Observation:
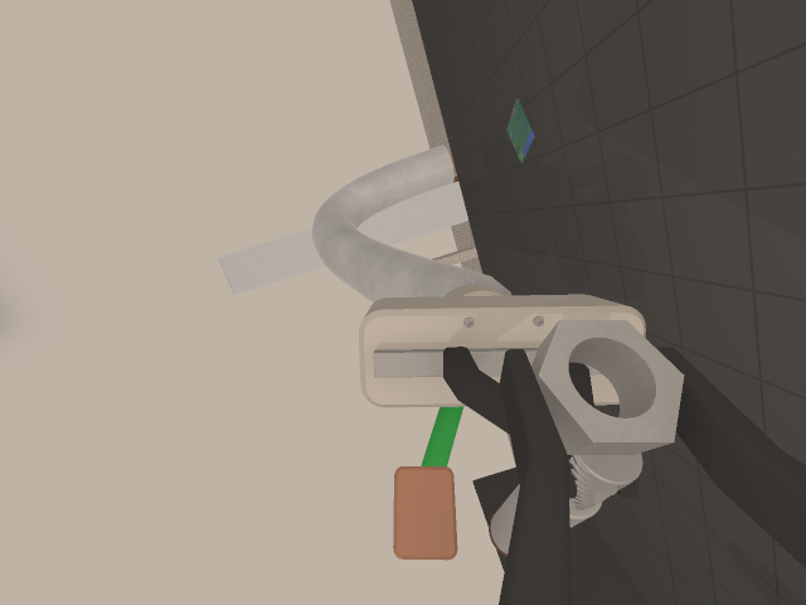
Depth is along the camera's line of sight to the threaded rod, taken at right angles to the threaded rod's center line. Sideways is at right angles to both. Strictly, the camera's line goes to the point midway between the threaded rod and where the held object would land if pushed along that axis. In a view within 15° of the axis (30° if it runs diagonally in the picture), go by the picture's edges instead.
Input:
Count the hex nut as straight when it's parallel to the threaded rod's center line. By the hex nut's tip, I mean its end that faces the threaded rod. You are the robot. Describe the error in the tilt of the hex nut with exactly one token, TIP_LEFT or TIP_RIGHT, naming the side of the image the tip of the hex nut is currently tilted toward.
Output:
TIP_LEFT
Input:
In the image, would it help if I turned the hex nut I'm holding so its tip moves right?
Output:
Yes
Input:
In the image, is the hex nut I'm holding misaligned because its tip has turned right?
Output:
No
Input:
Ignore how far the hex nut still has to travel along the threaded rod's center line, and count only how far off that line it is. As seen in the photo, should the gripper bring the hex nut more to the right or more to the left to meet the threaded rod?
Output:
It should bring it more to the right.
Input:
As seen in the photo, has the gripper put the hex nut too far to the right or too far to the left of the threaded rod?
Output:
It has put it too far to the left.
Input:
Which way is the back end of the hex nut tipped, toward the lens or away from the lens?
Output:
Toward the lens
